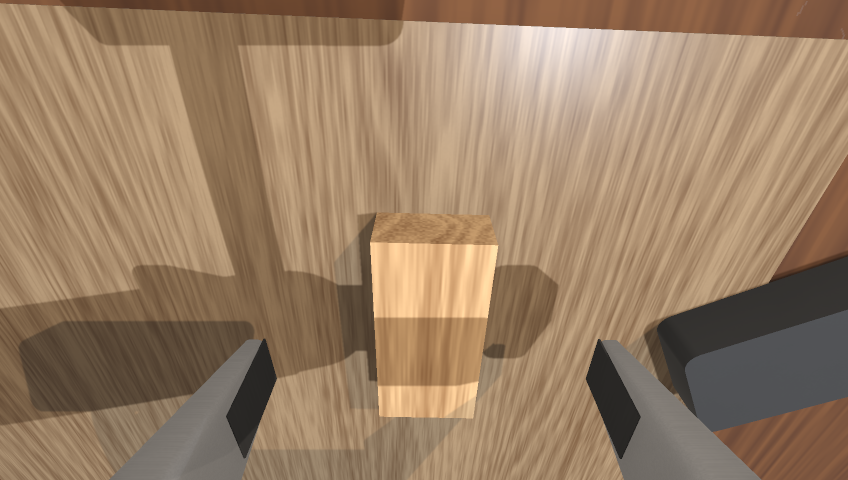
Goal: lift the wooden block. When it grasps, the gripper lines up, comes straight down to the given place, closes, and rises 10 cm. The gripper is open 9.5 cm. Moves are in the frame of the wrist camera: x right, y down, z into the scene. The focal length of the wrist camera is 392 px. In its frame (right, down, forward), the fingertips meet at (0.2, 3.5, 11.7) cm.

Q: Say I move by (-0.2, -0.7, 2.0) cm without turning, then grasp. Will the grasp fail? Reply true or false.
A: false

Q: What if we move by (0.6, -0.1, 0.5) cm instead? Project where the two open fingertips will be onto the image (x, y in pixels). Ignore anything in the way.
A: (295, 351) and (603, 351)

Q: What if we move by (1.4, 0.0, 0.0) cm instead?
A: (317, 357) and (637, 357)
